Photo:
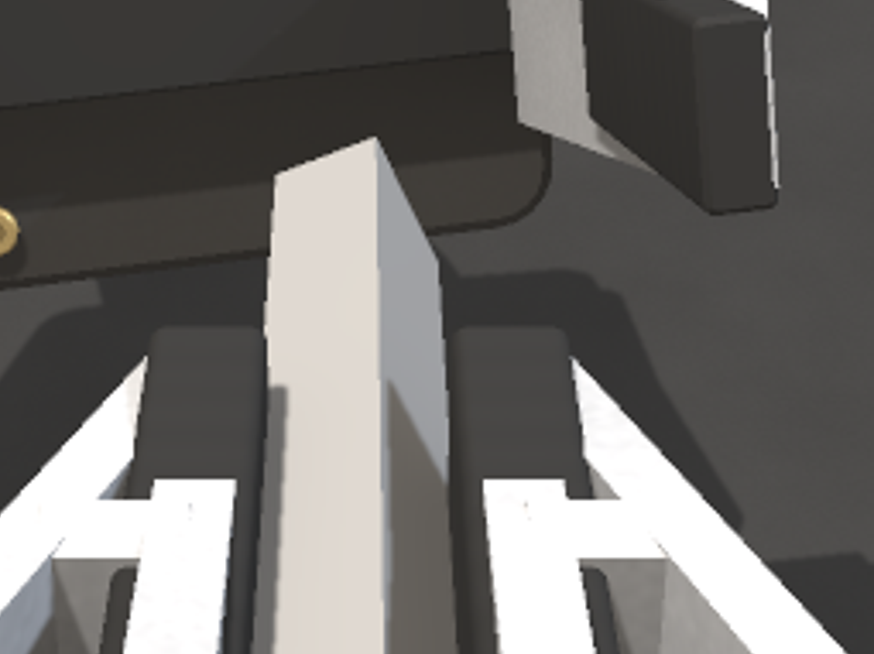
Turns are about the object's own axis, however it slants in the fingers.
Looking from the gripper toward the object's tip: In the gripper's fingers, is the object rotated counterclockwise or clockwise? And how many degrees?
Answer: Counterclockwise, 24°
